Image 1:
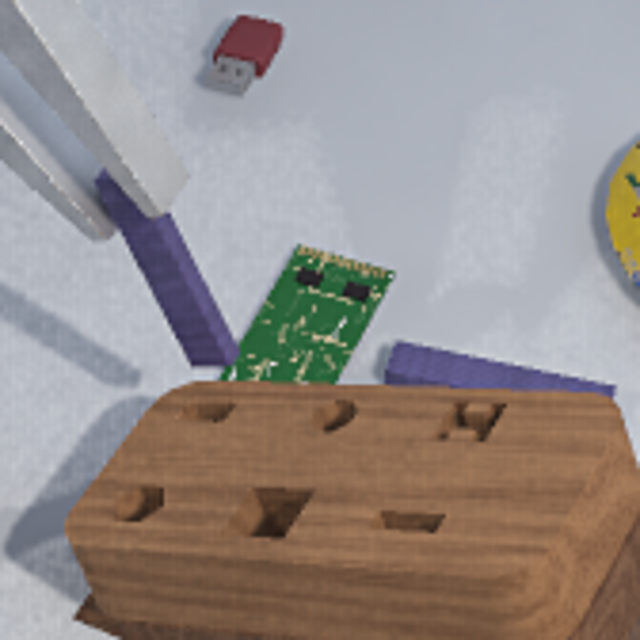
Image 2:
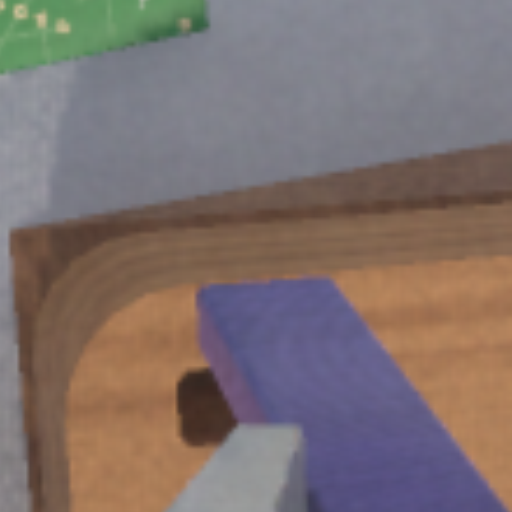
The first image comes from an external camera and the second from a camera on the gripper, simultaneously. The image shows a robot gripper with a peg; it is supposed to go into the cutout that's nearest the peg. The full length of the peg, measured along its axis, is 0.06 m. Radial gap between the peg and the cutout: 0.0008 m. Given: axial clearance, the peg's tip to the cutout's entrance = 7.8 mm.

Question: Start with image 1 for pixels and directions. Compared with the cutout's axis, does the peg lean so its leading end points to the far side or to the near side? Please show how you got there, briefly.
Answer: If it were straight, the peg would be seen about 59° from end-on
It's seen about 58° from end-on
Its back end leans 59 - 58 = 1° to the near side, so its leading end points to the far side
Final answer: Far side

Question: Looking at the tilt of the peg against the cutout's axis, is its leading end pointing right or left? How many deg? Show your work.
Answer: Leading end at [216, 359]
30 mm back along its center line: [168, 267]
If it were straight, that would be at [176, 262]
The difference has a component of 9.6 px left
At about 4.05 px/mm, that's 9.6 / 4.05 = 2.4 mm
Its back end leans asin(2.4 / 30) = 5° that way, so its leading end points right
Final answer: Right, 5°

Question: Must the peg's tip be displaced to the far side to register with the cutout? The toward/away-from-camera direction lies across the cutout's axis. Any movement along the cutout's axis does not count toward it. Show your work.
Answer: Image 1: leading end at [216, 359], cutout at [206, 410]
Image 2: leading end at [265, 312], cutout at [251, 403]
Let g be the gap along the axis, d the offset away from image 1's camera, and s the offset to the right in image 1
s ≈ 7.2 mm
In image 1 it looks 11.1 mm out along the axis: 0.85 g + 0.53 d = 11.1
In image 2 it looks -5.6 mm out along the axis: 0.37 g - 0.92 d - 0.1 s = -5.6
Solving: g = 7.8 mm, d = 8.4 mm
Final answer: No
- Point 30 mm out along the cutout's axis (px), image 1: [166, 314]
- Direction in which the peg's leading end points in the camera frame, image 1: [0.41, 0.78, 0.48]
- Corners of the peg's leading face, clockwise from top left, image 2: [195, 285], [333, 274], [333, 338], [197, 350]
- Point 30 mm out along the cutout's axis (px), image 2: [336, 507]
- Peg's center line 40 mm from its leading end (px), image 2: [376, 486]
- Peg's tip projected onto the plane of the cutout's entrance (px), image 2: [245, 292]
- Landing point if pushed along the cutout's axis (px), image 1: [226, 383]

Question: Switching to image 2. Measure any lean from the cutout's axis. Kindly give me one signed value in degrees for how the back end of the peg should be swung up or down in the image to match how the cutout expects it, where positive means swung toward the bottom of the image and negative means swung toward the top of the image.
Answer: -4°

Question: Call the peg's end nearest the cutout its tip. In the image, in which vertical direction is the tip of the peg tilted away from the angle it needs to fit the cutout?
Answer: Up
